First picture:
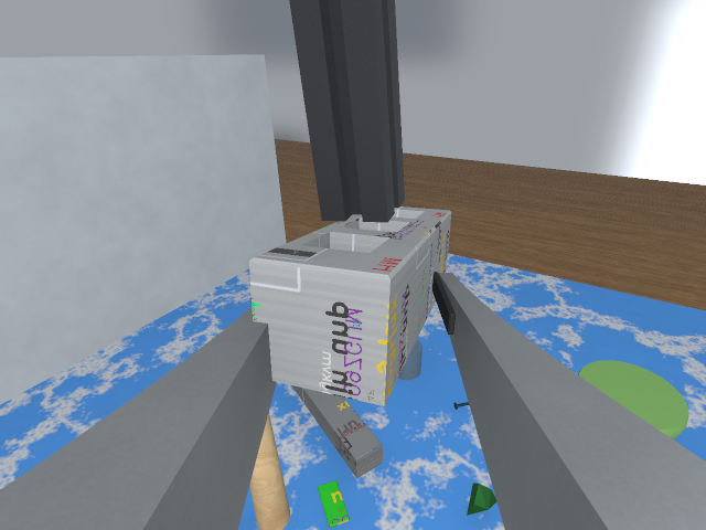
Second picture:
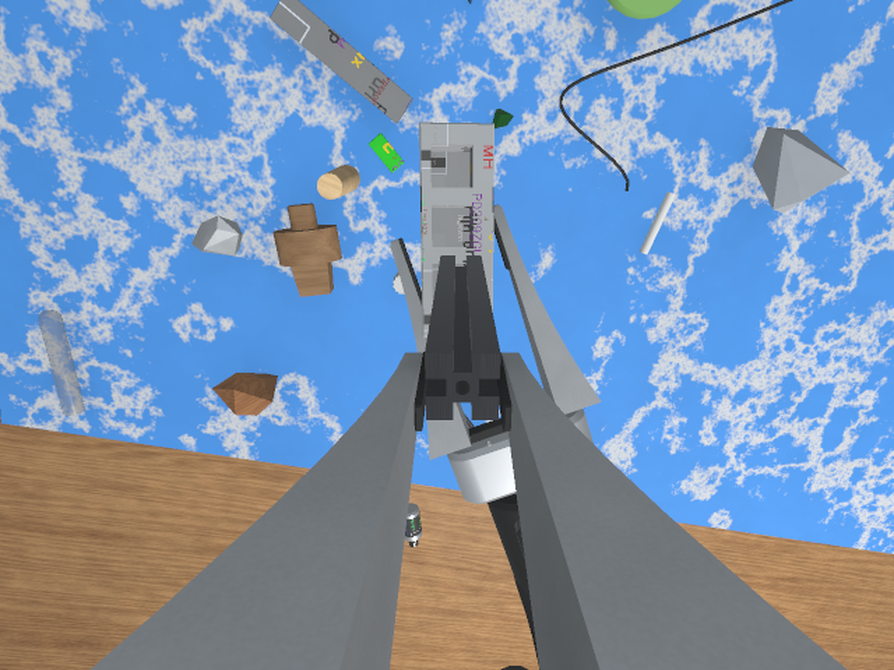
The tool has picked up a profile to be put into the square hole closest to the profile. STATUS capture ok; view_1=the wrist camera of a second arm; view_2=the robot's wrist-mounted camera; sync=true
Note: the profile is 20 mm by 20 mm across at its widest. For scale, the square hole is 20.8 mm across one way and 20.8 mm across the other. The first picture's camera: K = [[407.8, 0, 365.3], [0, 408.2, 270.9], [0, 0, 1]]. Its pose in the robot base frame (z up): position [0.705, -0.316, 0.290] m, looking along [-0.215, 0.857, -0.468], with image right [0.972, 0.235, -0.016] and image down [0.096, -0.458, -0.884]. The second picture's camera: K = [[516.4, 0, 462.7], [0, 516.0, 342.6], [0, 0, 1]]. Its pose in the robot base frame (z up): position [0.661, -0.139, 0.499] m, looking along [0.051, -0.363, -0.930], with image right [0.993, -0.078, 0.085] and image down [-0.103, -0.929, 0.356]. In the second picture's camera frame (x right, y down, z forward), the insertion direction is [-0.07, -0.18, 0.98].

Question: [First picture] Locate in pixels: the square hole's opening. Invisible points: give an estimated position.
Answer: (347, 241)
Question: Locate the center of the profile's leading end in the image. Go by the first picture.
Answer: (365, 210)
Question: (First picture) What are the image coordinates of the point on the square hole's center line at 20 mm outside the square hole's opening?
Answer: (348, 173)
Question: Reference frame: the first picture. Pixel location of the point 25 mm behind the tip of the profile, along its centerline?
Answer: (356, 123)
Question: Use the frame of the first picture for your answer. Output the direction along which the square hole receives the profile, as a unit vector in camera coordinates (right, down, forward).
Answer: [-0.03, 0.95, 0.30]
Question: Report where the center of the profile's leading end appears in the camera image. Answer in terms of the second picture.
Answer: (460, 275)
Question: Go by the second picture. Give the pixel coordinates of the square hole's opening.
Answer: (452, 284)
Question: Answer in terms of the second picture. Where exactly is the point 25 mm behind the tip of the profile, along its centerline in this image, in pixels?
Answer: (461, 288)
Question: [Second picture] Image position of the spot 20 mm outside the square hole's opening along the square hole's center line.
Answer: (454, 286)
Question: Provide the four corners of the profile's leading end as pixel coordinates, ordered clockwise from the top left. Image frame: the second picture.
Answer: (440, 255), (481, 255), (480, 295), (441, 294)
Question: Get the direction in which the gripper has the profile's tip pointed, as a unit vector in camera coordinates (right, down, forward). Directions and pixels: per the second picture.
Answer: [-0.01, -0.36, 0.93]
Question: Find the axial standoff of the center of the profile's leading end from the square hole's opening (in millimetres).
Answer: 9.1
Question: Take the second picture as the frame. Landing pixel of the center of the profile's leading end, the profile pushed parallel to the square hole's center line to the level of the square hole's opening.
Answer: (459, 274)
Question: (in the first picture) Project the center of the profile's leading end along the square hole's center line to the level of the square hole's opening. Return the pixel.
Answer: (364, 239)
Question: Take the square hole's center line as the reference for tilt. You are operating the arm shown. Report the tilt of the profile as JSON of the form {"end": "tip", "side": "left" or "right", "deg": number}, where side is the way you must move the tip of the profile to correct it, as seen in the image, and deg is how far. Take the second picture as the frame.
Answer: {"end": "tip", "side": "left", "deg": 3}
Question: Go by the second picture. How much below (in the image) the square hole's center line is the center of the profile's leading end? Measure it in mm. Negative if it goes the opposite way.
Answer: -4.8
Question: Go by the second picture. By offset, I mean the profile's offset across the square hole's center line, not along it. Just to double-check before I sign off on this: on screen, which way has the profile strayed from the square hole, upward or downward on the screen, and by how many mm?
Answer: Upward, 4.8 mm
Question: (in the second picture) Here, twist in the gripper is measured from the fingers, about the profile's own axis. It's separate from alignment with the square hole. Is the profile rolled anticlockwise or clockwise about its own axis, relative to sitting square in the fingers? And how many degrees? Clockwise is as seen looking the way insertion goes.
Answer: 0 degrees
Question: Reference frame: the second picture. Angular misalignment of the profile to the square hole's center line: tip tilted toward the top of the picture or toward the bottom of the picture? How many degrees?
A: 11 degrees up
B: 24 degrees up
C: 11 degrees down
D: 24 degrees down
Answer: A
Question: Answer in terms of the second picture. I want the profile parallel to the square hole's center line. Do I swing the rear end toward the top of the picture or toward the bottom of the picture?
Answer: Up
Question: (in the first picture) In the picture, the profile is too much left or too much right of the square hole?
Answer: Too much right
